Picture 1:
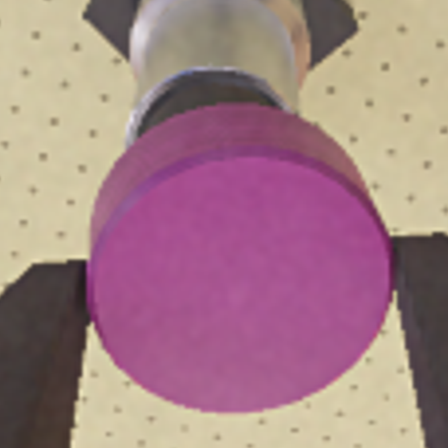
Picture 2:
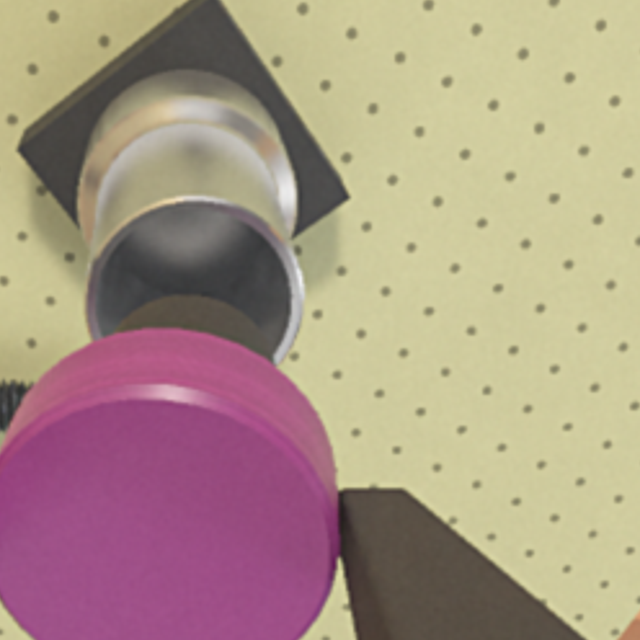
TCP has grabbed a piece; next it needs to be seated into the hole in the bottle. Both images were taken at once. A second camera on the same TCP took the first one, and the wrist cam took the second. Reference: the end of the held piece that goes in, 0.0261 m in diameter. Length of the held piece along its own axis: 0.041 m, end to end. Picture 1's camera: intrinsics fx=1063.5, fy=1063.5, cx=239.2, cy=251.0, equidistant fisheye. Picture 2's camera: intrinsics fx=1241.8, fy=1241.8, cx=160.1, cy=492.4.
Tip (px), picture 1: (215, 153)
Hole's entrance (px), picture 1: (214, 152)
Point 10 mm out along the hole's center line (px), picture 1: (213, 179)
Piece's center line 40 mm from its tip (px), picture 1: (242, 288)
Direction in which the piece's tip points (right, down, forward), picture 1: [-0.10, -0.48, 0.87]
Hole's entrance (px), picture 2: (193, 306)
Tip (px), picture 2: (188, 377)
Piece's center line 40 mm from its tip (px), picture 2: (156, 547)
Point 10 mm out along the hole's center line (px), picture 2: (195, 334)
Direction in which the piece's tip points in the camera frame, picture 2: [0.10, -0.51, 0.86]
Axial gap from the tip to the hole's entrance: 11.7 mm
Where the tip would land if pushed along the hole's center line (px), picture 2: (187, 342)
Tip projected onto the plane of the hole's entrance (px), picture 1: (216, 122)

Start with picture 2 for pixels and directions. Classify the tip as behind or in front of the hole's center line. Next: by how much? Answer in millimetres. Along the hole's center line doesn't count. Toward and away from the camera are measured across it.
Behind, 5.2 mm

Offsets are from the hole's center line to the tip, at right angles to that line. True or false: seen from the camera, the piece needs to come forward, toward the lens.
True

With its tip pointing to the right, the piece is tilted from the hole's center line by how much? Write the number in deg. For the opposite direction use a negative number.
+6

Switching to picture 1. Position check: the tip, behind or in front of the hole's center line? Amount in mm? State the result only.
In front, 5.3 mm

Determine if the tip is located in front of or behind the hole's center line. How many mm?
In front, 5.3 mm
